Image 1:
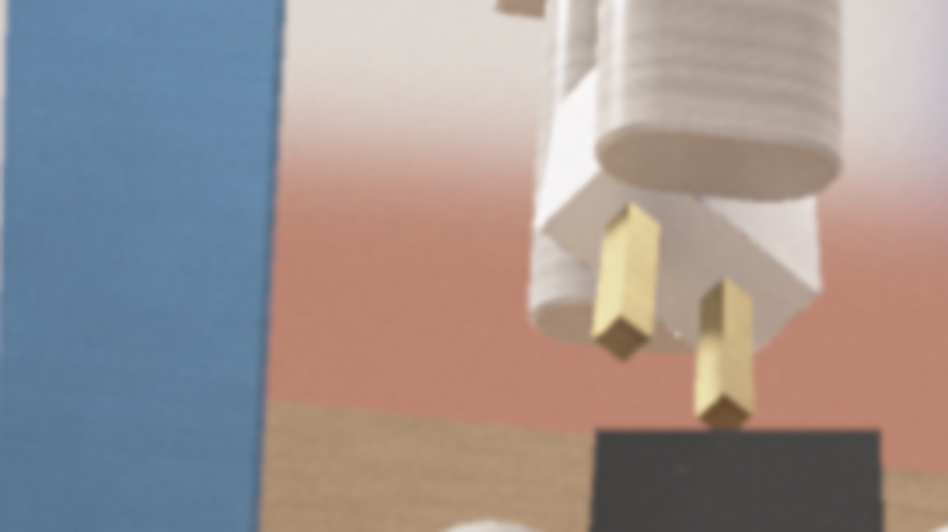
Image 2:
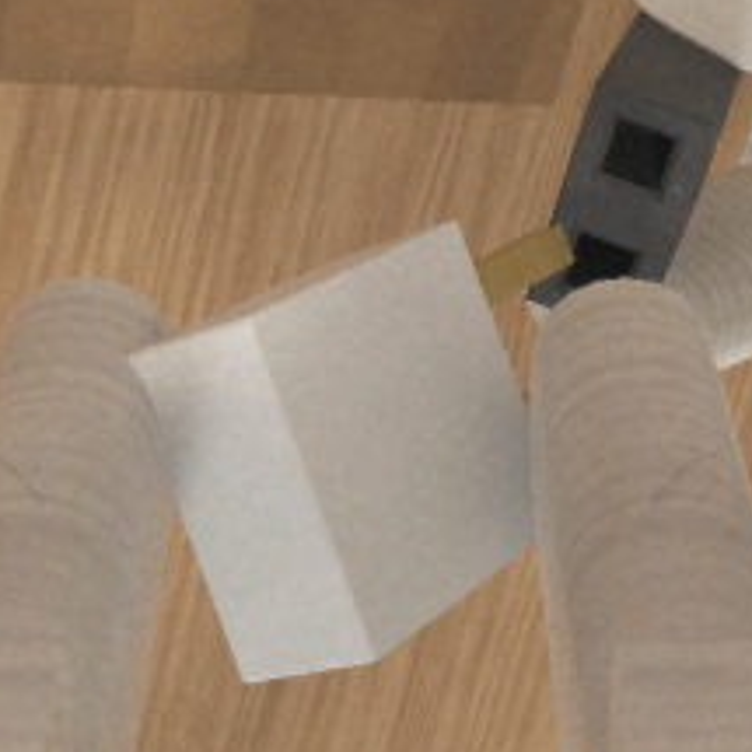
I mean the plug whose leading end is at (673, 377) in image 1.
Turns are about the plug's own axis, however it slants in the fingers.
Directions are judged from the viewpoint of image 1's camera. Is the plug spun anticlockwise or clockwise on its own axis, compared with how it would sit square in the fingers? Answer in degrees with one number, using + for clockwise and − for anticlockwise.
+26
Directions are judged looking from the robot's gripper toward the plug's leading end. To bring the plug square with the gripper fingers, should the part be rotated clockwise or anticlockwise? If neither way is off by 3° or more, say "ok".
Clockwise
